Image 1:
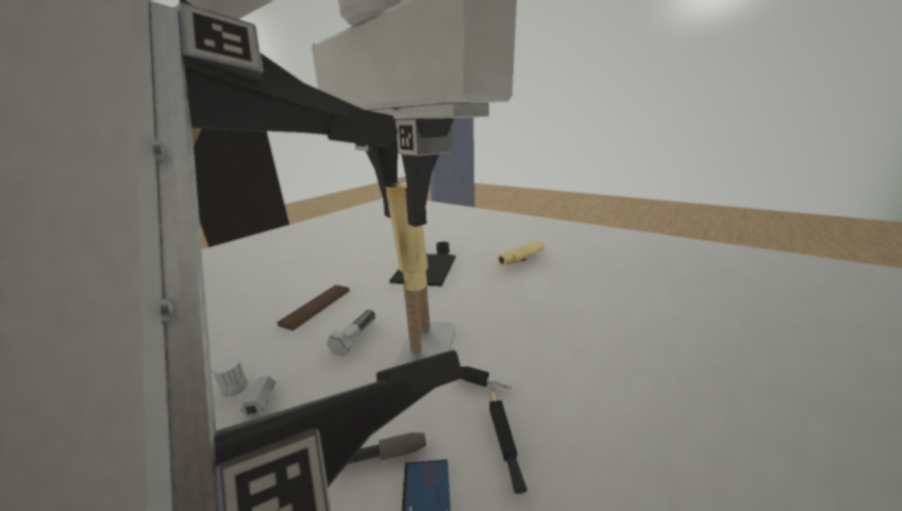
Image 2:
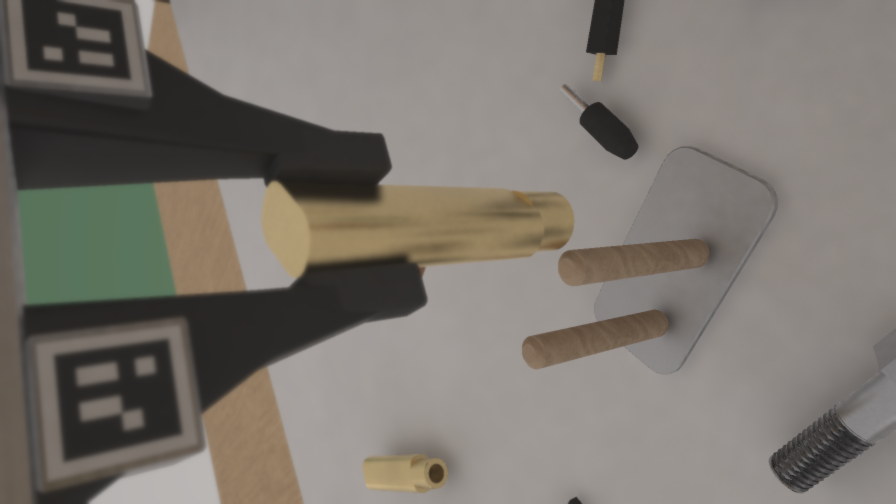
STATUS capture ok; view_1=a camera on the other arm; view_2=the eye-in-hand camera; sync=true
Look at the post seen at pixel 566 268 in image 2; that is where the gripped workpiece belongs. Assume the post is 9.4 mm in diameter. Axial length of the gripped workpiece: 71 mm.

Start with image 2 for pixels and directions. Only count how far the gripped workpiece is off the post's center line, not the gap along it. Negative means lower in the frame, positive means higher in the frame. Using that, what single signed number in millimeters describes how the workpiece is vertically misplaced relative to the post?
+12 mm
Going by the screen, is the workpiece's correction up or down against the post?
The correction is down on the screen.
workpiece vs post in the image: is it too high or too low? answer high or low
high
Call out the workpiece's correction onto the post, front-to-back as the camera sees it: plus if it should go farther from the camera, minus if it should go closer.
-2 mm
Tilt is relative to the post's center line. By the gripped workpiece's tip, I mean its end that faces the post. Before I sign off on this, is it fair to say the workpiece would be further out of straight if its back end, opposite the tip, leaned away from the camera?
No
